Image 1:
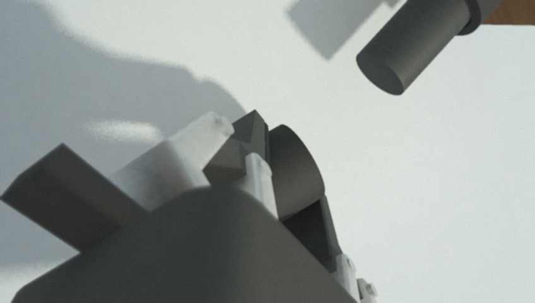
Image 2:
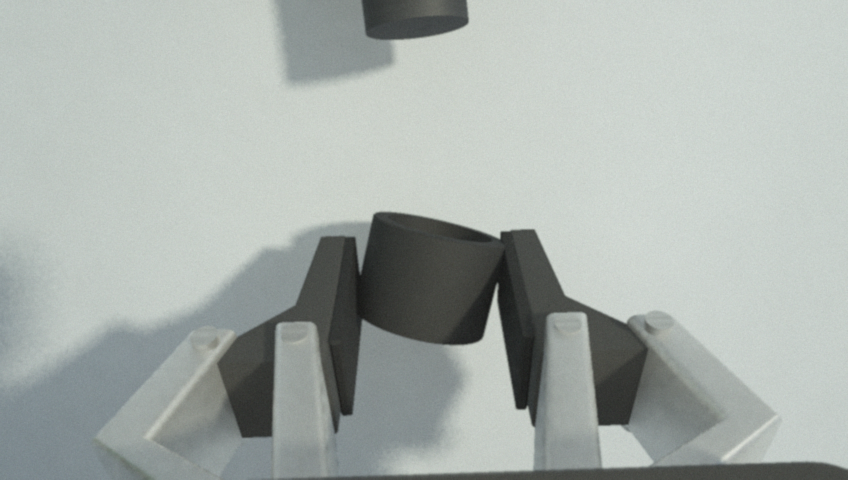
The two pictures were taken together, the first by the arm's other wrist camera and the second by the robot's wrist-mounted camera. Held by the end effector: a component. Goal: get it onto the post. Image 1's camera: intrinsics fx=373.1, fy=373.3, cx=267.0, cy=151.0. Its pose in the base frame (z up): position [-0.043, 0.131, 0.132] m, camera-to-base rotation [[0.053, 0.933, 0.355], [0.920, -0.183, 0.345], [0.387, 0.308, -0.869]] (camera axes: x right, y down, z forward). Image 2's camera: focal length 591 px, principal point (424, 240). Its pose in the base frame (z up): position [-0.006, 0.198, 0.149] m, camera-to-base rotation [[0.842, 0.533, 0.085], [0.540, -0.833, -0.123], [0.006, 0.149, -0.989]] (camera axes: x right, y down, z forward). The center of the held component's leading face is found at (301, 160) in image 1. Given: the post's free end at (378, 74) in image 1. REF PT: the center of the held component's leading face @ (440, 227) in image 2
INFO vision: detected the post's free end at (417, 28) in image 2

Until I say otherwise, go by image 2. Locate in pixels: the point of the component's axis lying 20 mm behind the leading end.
(419, 316)
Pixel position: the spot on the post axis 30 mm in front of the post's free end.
(434, 176)
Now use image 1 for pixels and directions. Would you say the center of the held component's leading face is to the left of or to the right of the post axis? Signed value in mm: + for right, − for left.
0
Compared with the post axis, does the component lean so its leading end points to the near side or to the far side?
Far side
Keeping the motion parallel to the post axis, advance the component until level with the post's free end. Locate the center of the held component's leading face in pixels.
(379, 75)
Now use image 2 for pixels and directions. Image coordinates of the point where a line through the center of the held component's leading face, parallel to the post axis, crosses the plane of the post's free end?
(417, 28)
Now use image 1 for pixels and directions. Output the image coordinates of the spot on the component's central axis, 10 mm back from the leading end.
(276, 174)
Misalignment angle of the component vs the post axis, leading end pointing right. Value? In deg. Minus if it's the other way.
16
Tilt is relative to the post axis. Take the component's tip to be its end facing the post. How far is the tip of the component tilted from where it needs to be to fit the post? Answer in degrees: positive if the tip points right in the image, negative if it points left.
+16°
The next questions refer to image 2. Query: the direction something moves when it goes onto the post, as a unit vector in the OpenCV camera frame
[-0.12, -0.98, -0.15]
